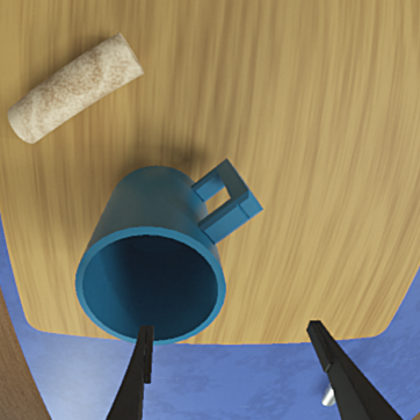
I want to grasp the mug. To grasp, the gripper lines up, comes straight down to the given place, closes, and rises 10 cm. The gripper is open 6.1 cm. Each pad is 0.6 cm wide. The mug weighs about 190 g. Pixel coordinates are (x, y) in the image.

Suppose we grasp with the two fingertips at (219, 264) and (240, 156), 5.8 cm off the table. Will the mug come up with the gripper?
No.
